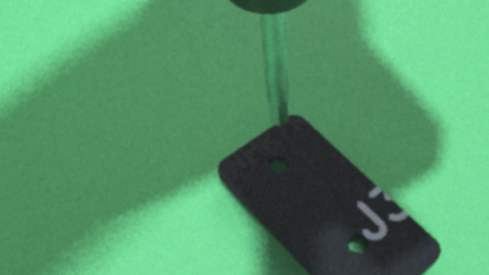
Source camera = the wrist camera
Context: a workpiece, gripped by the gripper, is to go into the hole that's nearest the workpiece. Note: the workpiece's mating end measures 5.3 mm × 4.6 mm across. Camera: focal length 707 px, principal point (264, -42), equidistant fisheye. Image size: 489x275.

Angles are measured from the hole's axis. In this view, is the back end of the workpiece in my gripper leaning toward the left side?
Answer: Yes
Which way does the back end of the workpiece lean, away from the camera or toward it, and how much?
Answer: Toward the camera, 4 degrees.
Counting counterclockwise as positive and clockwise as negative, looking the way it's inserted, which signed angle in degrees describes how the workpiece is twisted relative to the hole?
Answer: -9°
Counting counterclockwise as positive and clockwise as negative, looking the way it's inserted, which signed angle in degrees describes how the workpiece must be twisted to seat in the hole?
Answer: 9°
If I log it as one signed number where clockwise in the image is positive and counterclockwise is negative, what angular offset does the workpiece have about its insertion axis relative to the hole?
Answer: 9°
